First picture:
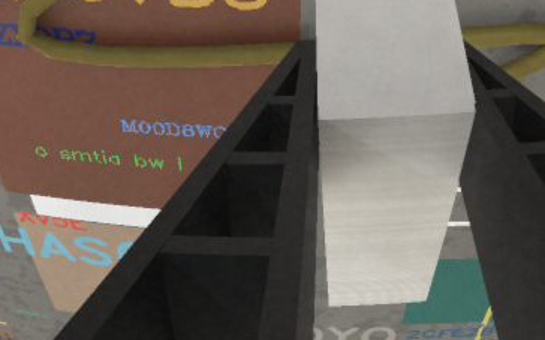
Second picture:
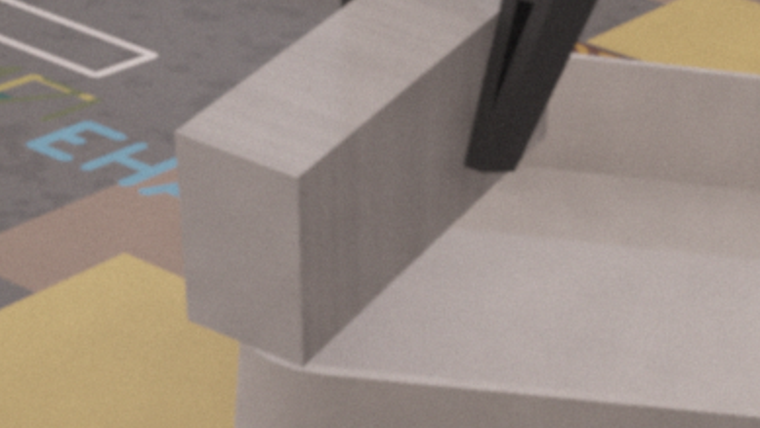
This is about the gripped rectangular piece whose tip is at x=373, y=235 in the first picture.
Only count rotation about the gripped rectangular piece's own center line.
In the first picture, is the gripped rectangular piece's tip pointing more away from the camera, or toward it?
away
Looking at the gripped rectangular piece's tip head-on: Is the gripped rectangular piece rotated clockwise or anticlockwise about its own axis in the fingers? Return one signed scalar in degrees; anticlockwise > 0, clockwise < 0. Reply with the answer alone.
-1
